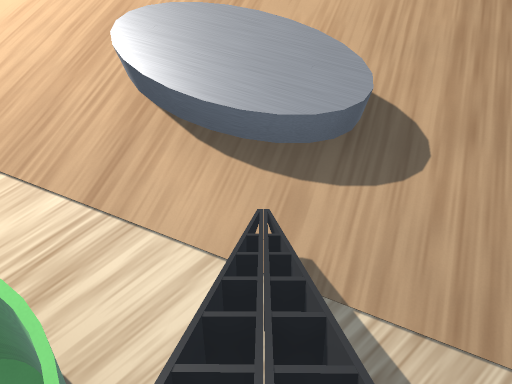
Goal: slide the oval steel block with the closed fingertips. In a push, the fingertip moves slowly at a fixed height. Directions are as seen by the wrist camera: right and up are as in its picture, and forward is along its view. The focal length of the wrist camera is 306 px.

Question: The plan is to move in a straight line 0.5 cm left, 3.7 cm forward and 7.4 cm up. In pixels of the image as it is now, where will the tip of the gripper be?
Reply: (253, 78)

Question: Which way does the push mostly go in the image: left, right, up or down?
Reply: up

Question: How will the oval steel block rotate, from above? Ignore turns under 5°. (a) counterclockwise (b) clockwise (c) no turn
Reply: a
